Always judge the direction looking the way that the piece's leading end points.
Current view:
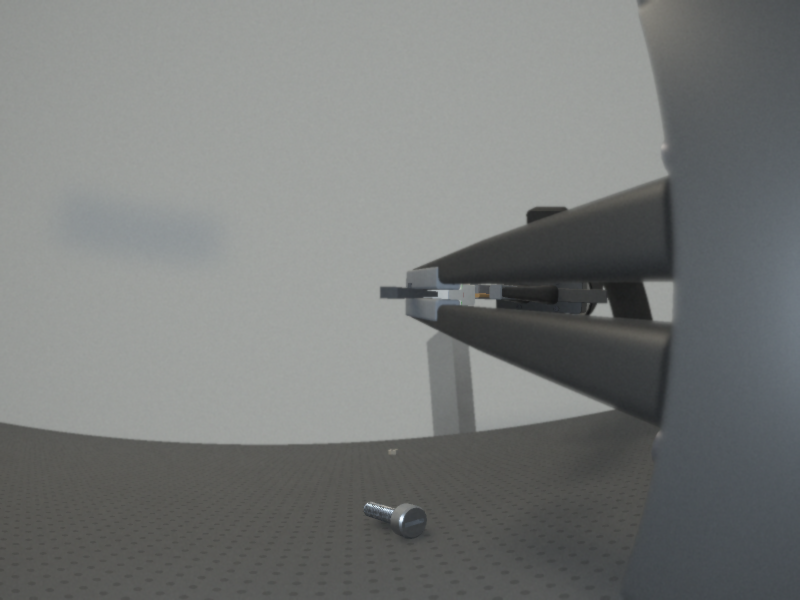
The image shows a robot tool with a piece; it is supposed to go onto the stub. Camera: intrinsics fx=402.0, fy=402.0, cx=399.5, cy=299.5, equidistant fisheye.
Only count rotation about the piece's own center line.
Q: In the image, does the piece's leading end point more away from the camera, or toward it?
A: Away
